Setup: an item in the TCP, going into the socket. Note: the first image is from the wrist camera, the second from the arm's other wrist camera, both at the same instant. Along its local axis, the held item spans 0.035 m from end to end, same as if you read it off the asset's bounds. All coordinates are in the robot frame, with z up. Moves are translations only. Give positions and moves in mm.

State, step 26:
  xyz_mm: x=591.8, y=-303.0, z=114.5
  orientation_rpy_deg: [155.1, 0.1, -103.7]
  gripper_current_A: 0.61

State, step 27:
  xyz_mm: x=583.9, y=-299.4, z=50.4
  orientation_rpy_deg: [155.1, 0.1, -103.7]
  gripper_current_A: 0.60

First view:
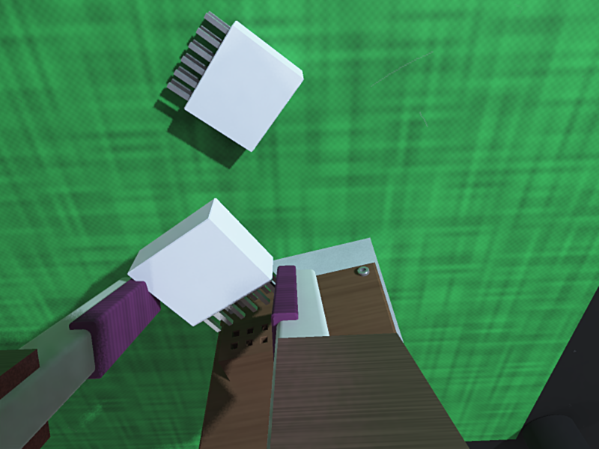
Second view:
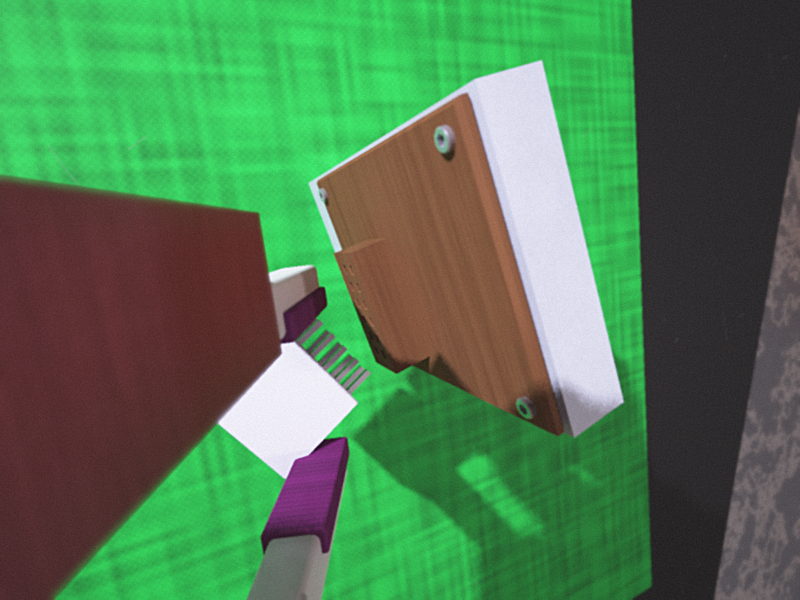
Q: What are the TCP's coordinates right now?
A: x=583.9, y=-299.4, z=50.4
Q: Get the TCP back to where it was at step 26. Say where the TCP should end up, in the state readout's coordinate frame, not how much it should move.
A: x=591.8, y=-303.0, z=114.5
